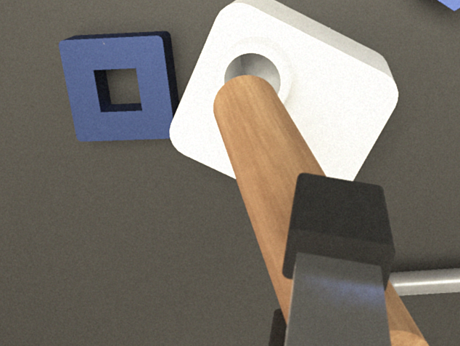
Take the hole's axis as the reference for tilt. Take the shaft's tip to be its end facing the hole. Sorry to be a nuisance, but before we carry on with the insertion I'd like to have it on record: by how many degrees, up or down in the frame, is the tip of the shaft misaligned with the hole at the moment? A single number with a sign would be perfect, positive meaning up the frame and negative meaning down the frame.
+9°
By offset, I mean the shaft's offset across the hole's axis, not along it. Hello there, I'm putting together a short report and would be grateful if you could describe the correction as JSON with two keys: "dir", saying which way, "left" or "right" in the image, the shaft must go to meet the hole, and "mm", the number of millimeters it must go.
{"dir": "left", "mm": 2.2}
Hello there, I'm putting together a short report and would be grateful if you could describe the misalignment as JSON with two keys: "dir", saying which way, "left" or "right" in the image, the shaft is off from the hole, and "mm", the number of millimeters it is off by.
{"dir": "right", "mm": 2.2}
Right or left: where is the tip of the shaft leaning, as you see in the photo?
left
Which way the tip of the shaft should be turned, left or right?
It should be turned to the right.
